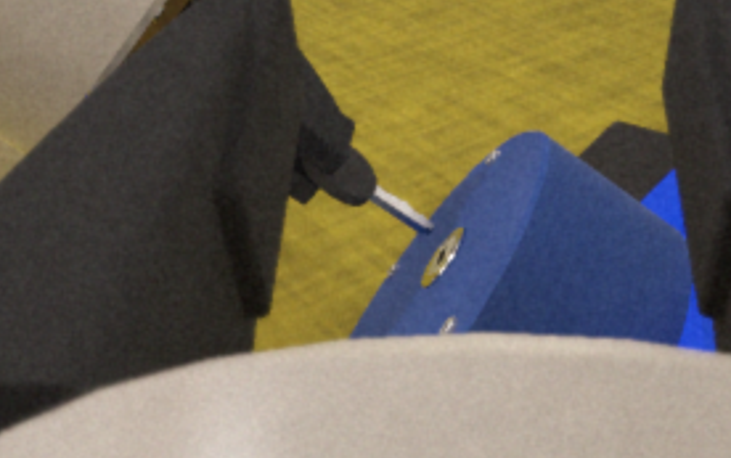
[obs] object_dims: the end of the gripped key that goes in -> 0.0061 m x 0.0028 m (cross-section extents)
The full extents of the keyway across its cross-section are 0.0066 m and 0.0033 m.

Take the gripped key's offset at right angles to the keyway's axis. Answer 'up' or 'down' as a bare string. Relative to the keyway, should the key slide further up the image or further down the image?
down

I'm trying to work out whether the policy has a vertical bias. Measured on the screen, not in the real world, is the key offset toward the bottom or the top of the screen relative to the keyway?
Top

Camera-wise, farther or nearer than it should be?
Farther
